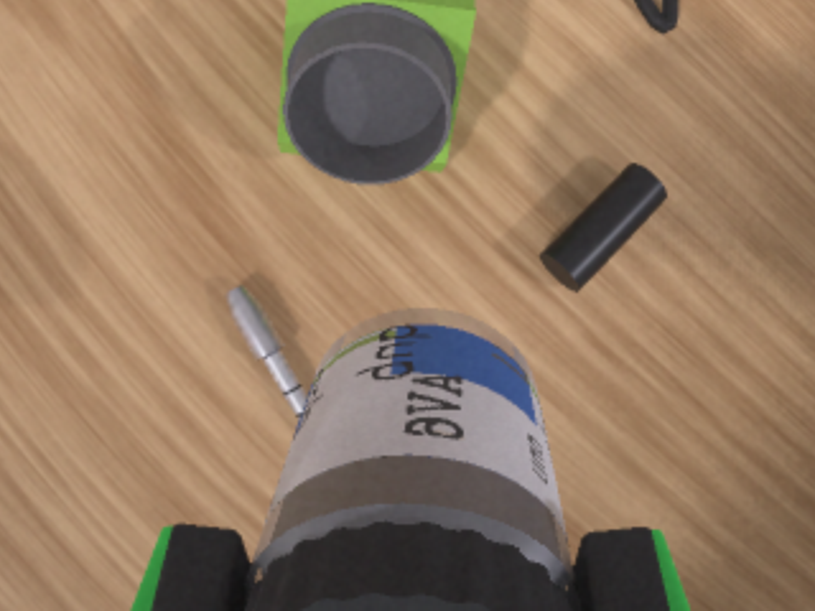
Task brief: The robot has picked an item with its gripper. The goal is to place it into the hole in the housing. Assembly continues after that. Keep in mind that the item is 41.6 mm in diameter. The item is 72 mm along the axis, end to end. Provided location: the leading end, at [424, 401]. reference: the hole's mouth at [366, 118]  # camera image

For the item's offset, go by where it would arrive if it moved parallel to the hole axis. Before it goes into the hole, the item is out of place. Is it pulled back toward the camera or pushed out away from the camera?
Pushed out

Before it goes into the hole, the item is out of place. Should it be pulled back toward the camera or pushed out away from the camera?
Pulled back
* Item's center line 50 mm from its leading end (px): [412, 584]

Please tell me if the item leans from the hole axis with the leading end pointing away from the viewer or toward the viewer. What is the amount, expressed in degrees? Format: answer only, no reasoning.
Away, 22 deg

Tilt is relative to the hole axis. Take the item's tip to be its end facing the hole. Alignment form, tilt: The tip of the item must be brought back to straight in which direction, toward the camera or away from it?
The tip must be brought back 22° toward the camera.
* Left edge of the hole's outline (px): [288, 113]
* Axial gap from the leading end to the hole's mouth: 87 mm
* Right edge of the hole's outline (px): [446, 123]
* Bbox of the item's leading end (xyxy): [323, 313, 525, 479]
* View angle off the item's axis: 31 deg
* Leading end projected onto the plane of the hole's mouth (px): [424, 142]
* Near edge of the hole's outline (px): [369, 48]

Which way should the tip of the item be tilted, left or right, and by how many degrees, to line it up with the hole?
Left, 3 degrees

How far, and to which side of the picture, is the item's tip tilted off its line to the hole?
3° to the right
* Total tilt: 22 deg
